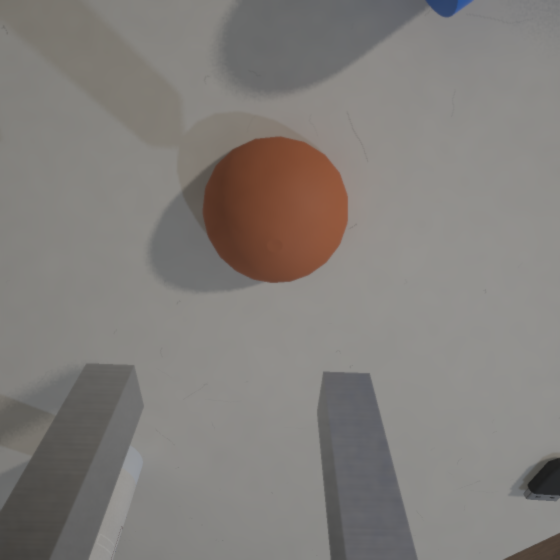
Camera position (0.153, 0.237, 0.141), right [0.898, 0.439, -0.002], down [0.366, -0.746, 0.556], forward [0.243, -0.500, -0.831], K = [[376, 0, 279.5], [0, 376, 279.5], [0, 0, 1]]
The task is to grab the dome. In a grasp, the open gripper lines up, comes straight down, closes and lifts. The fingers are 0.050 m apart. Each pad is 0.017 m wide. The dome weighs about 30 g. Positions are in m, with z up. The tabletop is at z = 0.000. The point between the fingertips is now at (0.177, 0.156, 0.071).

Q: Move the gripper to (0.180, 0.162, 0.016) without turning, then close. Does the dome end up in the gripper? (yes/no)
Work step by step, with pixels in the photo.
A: Open fingertips: (194, 267) and (321, 272)
Their height above the table: 0.016 m
Way in: a finger hits the dome at (324, 258).
Answer: no

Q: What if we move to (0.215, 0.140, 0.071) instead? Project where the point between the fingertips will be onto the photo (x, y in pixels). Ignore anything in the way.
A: (320, 453)
